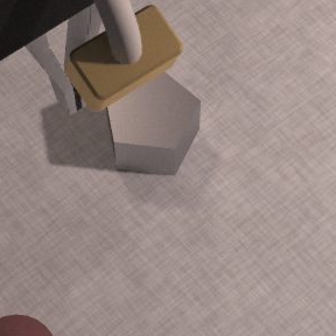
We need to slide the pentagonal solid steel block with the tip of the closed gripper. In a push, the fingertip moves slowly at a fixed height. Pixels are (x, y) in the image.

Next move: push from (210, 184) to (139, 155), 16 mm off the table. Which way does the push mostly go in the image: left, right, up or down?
left

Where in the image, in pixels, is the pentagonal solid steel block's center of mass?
(150, 123)

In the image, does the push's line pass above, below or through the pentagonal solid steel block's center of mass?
Below it

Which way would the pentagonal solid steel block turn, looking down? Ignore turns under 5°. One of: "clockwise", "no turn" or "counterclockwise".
clockwise
